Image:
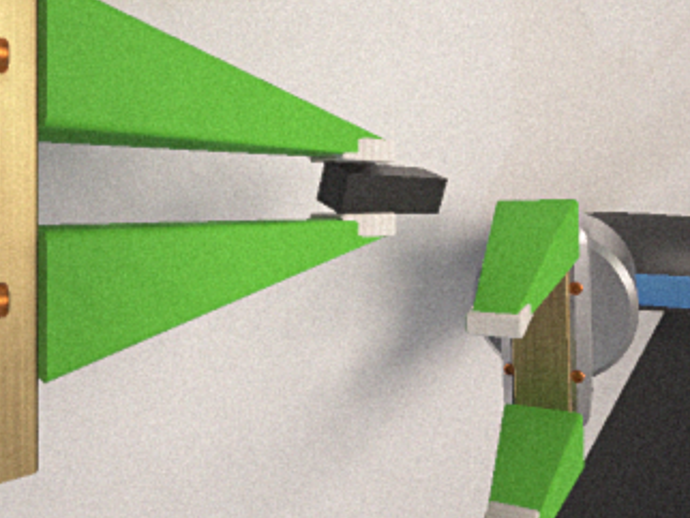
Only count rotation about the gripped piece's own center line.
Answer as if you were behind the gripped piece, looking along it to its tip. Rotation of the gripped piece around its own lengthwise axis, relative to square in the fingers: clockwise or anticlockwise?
Clockwise
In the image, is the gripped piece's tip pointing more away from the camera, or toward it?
Away
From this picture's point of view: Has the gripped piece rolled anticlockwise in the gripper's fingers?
No
